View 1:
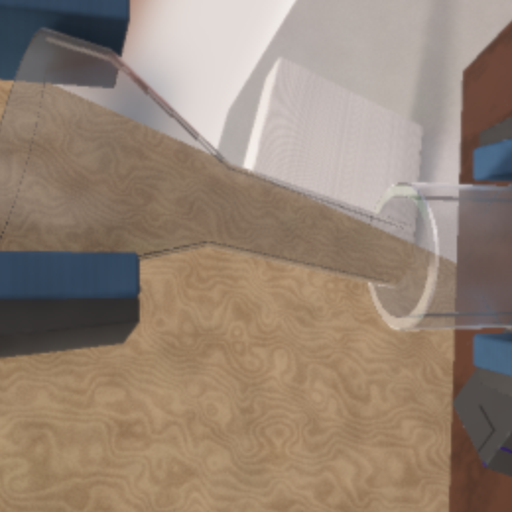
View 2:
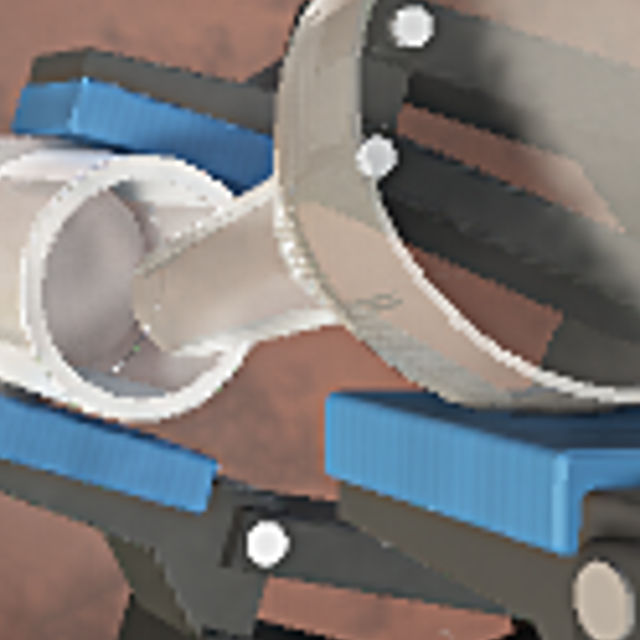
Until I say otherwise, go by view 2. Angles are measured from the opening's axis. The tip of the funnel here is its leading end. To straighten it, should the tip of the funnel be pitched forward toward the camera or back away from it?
The tip should be pitched forward toward the camera.
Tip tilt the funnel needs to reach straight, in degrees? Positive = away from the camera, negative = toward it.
-4°
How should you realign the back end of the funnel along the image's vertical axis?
Tilt it down
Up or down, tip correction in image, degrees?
Up 15°
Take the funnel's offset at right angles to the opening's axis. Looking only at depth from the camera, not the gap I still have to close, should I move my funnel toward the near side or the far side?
Toward the near side.
